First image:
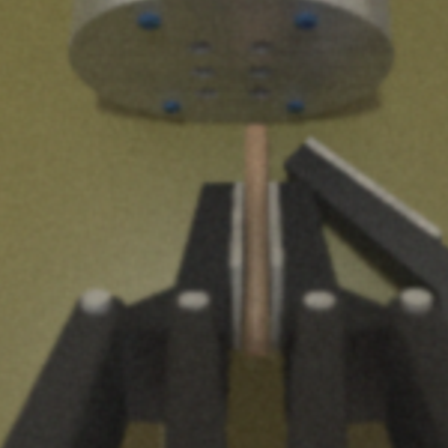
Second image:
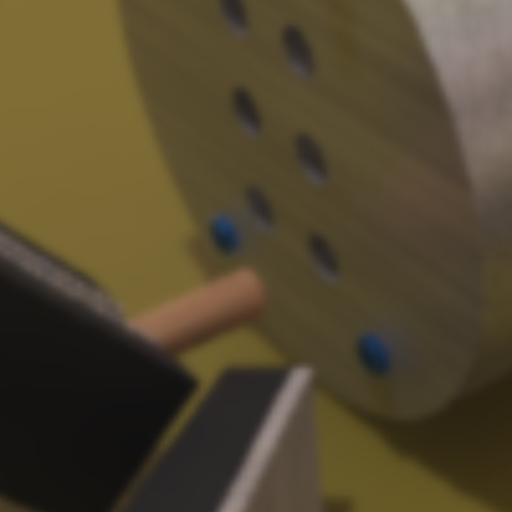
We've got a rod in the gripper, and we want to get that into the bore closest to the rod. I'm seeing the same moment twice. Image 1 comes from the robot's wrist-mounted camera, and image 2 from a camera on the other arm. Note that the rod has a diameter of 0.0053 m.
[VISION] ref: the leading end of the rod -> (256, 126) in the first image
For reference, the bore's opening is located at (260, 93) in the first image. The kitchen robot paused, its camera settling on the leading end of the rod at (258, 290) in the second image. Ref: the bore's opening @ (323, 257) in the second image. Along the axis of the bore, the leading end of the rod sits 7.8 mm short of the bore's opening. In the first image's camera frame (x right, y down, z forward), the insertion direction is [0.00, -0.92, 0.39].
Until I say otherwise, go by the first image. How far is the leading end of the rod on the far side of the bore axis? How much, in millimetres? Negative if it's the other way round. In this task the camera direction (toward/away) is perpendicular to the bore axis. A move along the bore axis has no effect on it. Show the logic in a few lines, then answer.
The first image: tip at (256, 126), bore at (260, 93)
The second image: tip at (258, 290), bore at (323, 257)
Let g be the gap along the axis, d the offset away from the first image's camera, and s the offset to the right in the first image
s ≈ -0.8 mm
In the first image it looks 7.5 mm out along the axis: 0.93 g + 0.37 d = 7.5
In the second image it looks 0.1 mm across the axis (down is positive): 0.78 d + 0.63 s = 0.1
Solving: g = 7.8 mm, d = 0.8 mm
Answer: 0.8
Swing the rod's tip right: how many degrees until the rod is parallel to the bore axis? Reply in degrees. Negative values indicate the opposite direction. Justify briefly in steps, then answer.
Tip at (256, 126)
50 mm back along its center line: (256, 350)
If it were straight, that would be at (256, 351)
The difference has a component of 0.6 px left
At about 4.81 px/mm, that's 0.6 / 4.81 = 0.1 mm
Its back end leans asin(0.1 / 50) = 0° that way
Answer: 0
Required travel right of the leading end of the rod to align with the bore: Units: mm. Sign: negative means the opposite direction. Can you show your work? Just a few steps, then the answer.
Tip at (256, 126), bore at (260, 93)
Gap along the axis ≈ 7.8 mm
Pushed straight in, it lands at (256, 94)
Its miss has a component of 3.6 px left
Scale that way ≈ 4.39 px/mm
Offset = 3.6 / 4.39 = 0.8 mm
Answer: 0.8
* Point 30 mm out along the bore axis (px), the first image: (260, 222)
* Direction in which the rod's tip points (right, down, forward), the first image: [0.00, -0.91, 0.41]
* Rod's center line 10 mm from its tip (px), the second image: (175, 328)
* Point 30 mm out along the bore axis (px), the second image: (73, 379)
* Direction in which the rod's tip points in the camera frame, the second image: [0.73, -0.35, 0.59]
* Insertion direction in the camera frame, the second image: [0.73, -0.37, 0.58]
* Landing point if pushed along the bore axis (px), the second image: (320, 260)
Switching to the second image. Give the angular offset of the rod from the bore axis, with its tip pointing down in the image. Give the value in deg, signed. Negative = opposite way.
1
